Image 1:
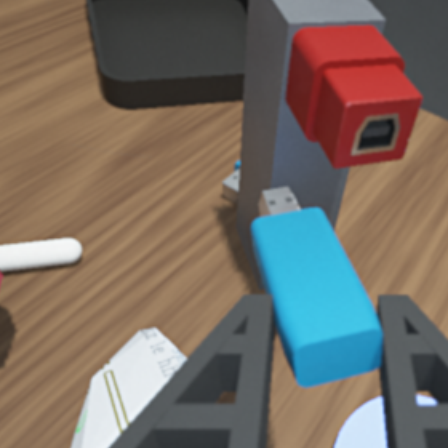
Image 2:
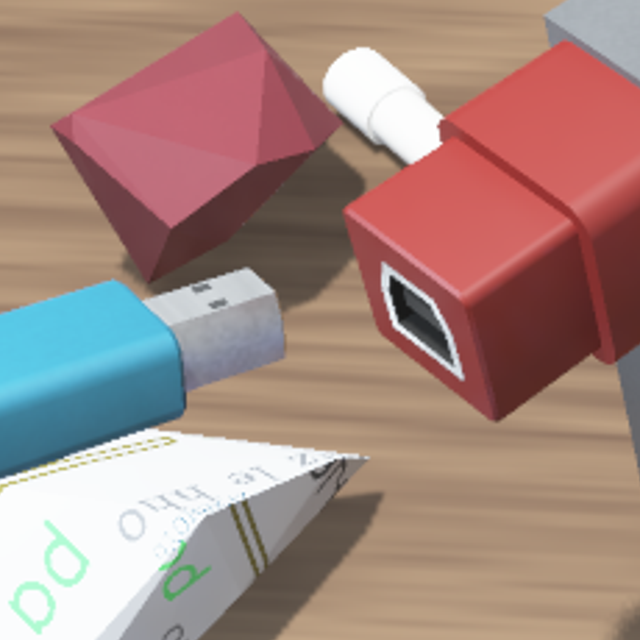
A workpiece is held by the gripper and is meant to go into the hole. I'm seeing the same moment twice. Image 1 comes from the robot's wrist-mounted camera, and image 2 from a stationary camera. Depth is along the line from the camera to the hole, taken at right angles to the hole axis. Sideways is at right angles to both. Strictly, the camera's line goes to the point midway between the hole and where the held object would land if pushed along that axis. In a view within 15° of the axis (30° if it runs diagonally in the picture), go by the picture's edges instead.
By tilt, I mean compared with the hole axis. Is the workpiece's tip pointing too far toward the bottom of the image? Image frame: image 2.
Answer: Yes
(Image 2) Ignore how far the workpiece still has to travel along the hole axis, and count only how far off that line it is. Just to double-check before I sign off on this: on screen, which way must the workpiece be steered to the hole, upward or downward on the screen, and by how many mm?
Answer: Downward, 9 mm
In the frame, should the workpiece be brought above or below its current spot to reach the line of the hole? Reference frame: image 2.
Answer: Below
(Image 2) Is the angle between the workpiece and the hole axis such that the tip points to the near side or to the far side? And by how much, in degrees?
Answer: far side, 6 degrees
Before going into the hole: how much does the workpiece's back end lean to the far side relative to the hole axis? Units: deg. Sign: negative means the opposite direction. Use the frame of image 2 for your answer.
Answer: -6
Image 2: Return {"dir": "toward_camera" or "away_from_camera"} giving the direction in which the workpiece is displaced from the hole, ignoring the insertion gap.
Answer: {"dir": "away_from_camera"}
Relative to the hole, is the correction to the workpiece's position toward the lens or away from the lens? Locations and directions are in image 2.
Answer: Toward the lens
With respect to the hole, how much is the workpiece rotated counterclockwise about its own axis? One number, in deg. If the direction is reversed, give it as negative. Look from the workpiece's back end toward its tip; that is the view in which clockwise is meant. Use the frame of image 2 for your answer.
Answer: 7
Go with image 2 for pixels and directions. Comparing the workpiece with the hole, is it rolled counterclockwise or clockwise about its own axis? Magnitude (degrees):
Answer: counterclockwise, 7 degrees
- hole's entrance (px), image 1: (377, 134)
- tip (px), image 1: (276, 202)
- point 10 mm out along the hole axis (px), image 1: (397, 162)
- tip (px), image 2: (265, 309)
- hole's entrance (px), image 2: (419, 317)
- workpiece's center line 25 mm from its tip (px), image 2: (20, 389)
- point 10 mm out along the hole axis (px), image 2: (332, 377)
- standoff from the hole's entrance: 4 mm
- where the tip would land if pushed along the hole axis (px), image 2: (297, 288)
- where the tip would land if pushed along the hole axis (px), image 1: (271, 191)
